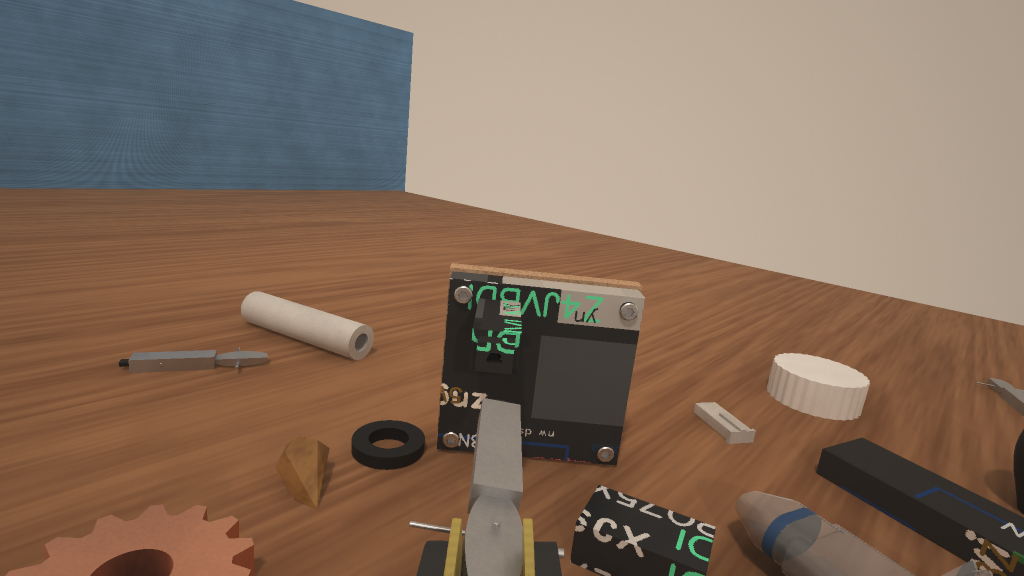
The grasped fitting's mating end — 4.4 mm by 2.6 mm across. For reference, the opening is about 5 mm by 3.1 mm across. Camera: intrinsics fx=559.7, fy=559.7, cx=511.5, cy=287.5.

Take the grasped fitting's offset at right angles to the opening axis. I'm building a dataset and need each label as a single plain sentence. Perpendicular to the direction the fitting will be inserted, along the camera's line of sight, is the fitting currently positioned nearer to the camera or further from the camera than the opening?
It is positioned further from the camera.
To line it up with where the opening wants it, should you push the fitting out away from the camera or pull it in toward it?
Pull in
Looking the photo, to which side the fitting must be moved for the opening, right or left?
Left
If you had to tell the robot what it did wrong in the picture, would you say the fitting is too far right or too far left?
I'd say it's too far right.
